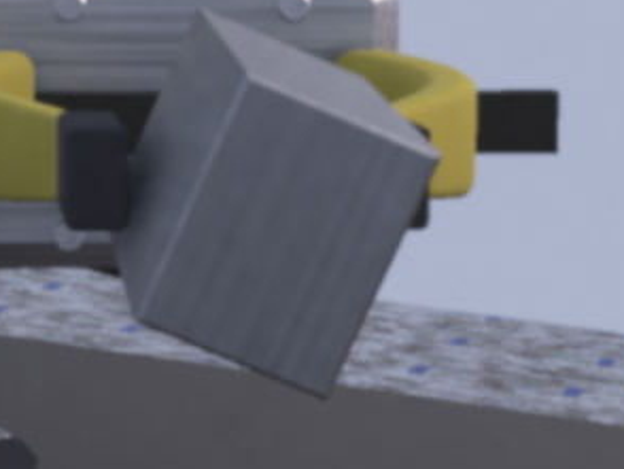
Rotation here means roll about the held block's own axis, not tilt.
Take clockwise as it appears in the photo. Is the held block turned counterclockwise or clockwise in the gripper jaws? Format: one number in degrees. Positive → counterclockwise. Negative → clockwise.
-23
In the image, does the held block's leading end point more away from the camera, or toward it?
Toward
